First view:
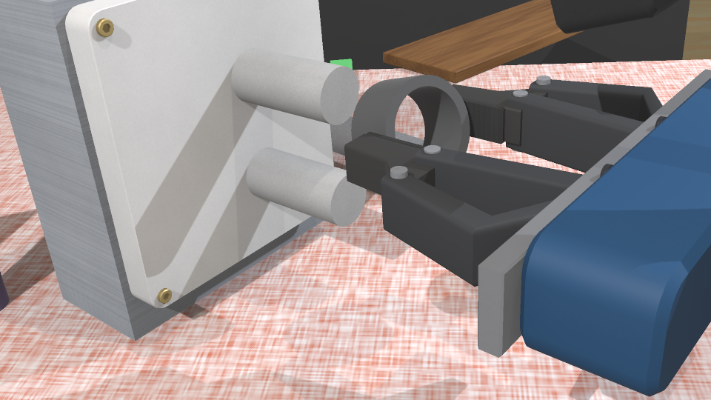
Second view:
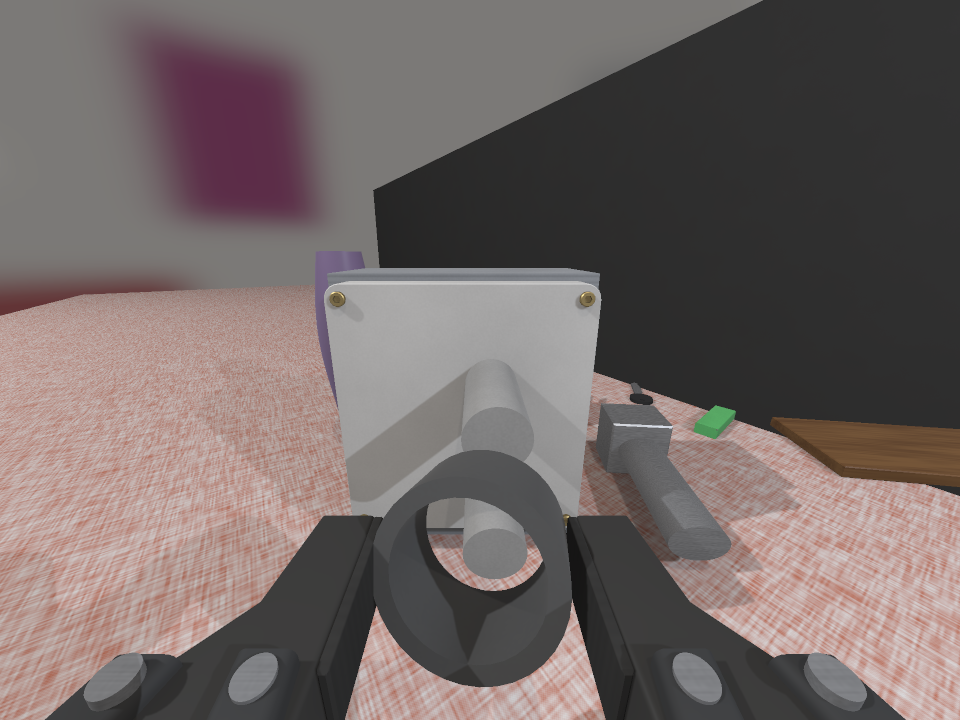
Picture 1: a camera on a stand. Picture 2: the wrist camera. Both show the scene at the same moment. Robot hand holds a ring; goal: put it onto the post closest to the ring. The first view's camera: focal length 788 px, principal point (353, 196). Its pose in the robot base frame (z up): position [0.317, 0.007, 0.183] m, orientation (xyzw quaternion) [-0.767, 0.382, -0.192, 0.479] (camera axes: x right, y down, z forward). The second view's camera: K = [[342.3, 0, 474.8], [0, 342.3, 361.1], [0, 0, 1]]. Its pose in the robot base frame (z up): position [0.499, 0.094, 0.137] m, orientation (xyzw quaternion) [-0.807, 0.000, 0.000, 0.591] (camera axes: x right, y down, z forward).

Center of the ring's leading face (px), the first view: (393, 131)
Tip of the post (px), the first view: (340, 95)
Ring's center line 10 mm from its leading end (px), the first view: (412, 130)
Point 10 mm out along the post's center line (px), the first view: (362, 101)
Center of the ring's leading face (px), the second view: (485, 527)
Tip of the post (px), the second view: (497, 440)
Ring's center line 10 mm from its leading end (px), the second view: (475, 553)
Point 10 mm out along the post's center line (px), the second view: (500, 461)
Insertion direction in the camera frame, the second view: [0.00, -0.30, 0.95]
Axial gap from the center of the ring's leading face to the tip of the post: 25.4 mm
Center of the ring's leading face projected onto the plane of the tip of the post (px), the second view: (482, 458)
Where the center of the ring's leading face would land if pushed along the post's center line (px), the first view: (333, 116)

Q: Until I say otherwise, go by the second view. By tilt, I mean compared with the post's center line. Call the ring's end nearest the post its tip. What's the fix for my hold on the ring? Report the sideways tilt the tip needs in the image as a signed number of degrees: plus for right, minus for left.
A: -11°

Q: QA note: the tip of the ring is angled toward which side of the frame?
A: Right

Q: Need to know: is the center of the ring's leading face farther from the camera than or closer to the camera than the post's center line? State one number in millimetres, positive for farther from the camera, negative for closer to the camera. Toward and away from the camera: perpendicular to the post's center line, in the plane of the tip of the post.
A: 5.6

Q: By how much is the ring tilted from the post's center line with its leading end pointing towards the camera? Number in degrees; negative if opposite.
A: -19

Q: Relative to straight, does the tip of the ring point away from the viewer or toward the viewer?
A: away

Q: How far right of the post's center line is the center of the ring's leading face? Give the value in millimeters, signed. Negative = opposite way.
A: -4.6

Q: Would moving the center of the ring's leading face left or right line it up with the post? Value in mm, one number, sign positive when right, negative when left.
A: 4.6

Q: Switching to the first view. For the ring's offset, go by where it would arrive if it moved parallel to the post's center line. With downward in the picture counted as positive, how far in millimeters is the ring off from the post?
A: +7.2 mm

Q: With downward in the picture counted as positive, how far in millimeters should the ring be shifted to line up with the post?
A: -7.2 mm
